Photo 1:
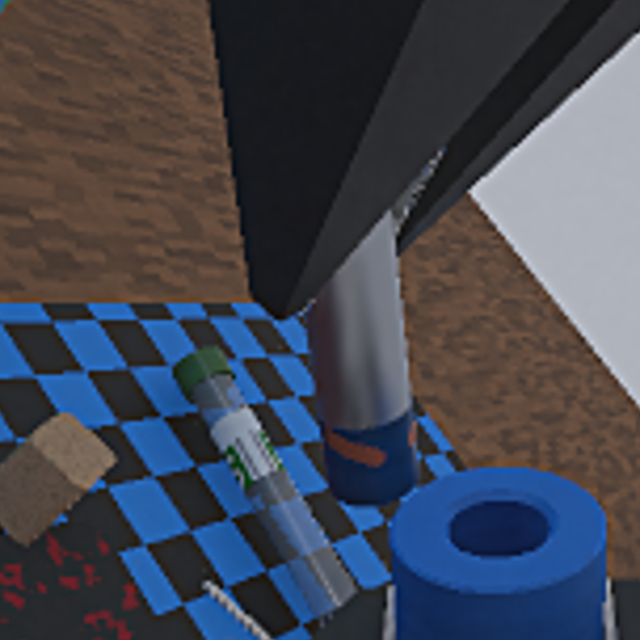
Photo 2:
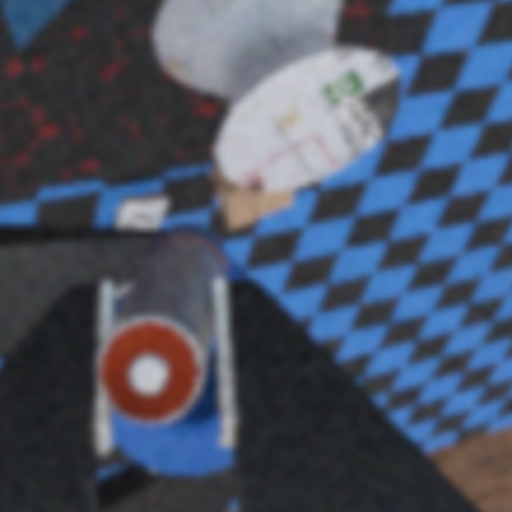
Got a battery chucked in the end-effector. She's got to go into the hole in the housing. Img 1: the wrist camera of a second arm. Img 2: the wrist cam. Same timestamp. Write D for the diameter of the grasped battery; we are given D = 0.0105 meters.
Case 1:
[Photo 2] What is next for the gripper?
Tilt the battery's rear end 5° right, pivoting on its tip. Shift the battery 16.5 mm farther from the camera. Then guide it straight in.

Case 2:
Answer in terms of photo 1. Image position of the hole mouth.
(499,521)

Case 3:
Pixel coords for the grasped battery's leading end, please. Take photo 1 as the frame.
(374,482)

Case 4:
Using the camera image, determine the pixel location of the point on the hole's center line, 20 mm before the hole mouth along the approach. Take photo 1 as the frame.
(496,359)

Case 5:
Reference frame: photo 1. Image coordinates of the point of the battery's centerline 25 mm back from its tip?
(350,290)

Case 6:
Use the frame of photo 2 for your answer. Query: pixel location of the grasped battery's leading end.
(187,262)

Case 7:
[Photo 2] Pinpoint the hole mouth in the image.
(187,386)

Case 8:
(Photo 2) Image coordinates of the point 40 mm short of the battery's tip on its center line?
(154,358)

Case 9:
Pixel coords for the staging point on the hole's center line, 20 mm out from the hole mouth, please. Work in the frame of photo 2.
(187,445)

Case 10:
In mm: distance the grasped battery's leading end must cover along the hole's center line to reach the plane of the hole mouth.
0.5 mm

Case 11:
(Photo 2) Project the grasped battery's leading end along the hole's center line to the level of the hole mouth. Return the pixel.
(187,261)

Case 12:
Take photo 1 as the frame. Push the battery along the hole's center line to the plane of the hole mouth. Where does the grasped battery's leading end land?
(374,486)

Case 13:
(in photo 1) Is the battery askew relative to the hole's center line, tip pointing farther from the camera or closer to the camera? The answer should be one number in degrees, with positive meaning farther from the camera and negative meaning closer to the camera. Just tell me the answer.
+4

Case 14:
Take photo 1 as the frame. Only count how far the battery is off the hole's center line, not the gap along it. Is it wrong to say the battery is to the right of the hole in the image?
Yes

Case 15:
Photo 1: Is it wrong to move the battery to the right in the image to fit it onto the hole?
No
